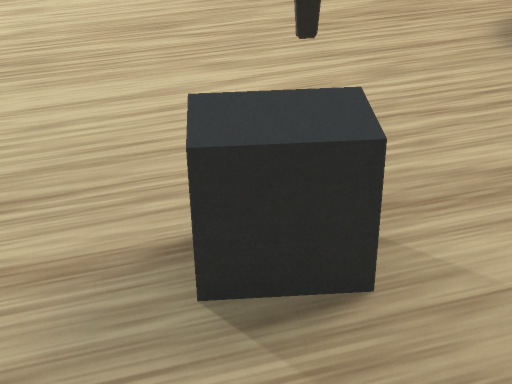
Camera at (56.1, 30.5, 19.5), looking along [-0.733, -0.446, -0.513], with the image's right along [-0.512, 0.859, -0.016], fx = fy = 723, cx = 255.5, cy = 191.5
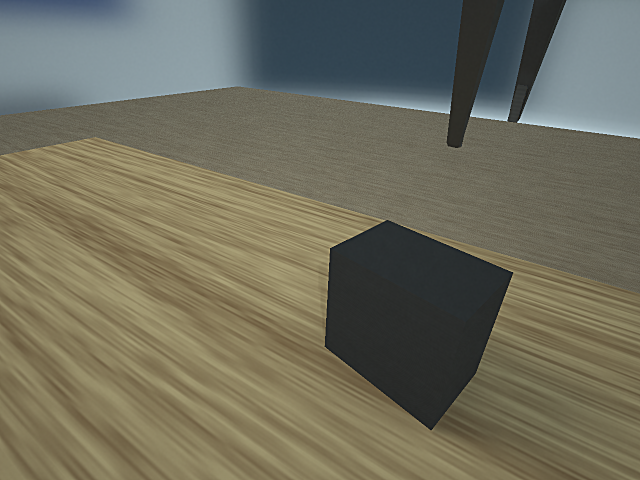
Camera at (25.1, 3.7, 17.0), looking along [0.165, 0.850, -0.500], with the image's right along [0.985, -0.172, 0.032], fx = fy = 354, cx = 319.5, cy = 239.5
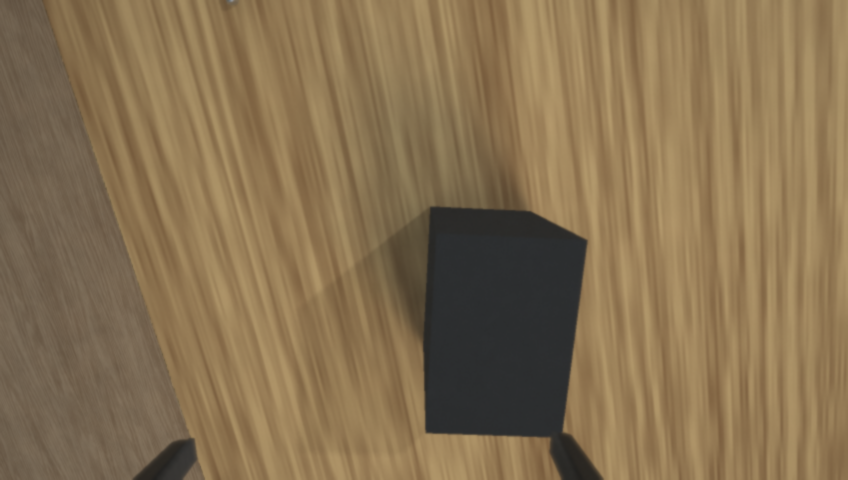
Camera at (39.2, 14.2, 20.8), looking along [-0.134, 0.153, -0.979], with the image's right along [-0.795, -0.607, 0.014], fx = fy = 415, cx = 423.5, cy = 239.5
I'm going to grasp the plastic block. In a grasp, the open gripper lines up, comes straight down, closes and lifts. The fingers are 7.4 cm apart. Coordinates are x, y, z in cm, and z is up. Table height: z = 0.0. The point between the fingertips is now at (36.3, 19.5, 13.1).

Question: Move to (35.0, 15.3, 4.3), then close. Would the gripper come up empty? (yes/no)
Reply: no
